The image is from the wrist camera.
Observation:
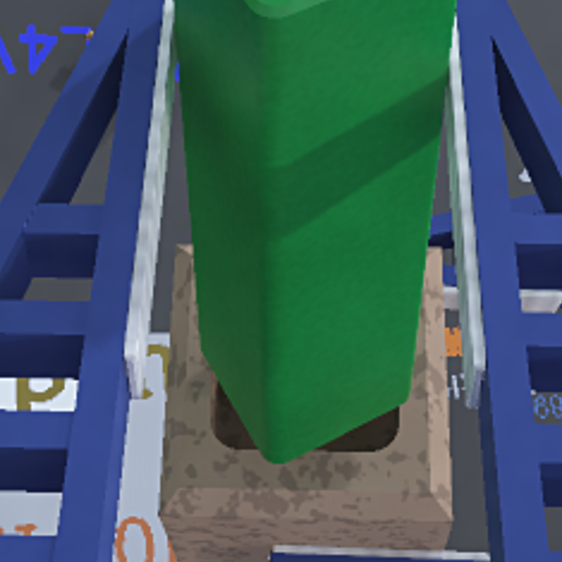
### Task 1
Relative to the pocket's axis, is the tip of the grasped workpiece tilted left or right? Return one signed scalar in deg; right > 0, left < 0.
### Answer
-2

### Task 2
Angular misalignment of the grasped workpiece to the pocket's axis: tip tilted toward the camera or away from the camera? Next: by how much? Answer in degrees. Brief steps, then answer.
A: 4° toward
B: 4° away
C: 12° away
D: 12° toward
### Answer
If it were straight, the grasped workpiece would be seen about 19° from end-on
It's seen about 31° from end-on
Its back end leans 31 - 19 = 12° away from the camera, so its tip points toward the camera
So: D

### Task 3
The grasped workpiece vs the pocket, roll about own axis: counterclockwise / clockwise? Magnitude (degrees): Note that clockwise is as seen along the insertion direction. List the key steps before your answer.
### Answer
Across its tip, its midline runs from (235, 402) to (369, 338)
Matched to the pocket, that would run from (227, 368) to (380, 372)
So it's rolled about 30° counterclockwise
So: 30° counterclockwise

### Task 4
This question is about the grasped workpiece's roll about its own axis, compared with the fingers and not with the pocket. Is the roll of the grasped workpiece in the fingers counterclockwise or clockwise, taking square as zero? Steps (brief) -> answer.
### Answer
Across its tip, its midline runs from (235, 402) to (369, 338)
Square in the fingers, that would run from (227, 368) to (380, 372)
So it's rolled about 30° counterclockwise
So: counterclockwise

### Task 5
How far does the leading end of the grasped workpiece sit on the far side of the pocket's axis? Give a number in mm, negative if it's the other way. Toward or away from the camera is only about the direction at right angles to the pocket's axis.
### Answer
-2.2
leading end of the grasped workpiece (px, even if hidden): (303, 370)
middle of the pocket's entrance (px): (305, 358)
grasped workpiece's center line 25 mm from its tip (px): (306, 230)
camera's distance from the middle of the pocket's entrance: 16.1 cm
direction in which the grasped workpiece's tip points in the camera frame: [0.02, 0.70, 0.71]
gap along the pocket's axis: 2.4 mm
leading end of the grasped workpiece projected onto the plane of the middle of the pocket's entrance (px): (304, 377)
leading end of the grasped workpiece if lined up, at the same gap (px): (304, 350)
